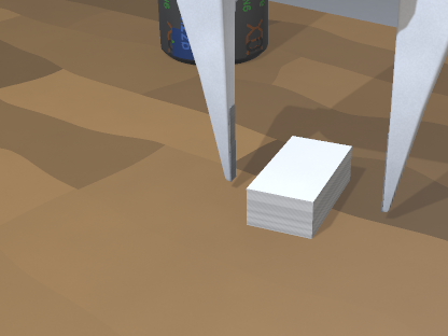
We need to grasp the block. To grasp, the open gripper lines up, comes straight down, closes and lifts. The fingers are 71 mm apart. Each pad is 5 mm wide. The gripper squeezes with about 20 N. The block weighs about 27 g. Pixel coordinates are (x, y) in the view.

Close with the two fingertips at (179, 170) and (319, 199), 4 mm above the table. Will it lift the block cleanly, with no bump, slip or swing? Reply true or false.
false
